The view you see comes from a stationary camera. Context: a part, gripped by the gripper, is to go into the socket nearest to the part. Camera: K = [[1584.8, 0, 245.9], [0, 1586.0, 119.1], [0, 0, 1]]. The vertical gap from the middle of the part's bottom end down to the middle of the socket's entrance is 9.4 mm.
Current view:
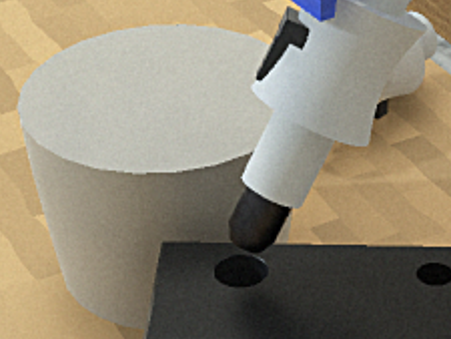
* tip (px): [244, 244]
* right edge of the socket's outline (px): [267, 269]
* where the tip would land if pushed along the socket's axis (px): [246, 275]
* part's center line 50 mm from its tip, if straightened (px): [237, 63]

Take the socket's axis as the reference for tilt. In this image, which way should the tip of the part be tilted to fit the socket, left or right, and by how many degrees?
Right, 28 degrees

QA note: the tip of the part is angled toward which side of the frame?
Left

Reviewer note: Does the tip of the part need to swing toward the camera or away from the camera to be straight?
The tip needs to swing 16° away from the camera.

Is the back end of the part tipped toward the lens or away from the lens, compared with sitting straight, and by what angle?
Away from the lens, 16°
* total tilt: 32 degrees
